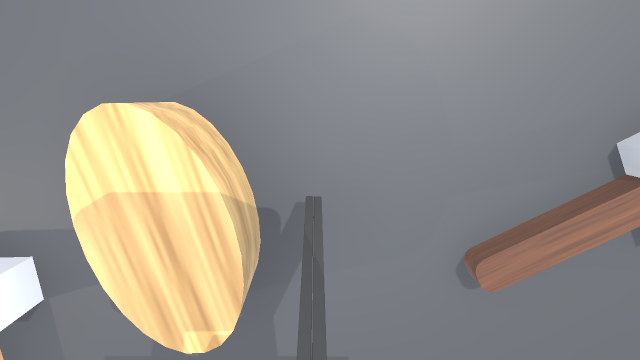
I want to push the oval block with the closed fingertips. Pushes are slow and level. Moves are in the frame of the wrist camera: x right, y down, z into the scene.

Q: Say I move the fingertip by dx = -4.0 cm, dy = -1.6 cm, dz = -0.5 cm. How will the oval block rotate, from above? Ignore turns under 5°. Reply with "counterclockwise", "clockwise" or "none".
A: counterclockwise
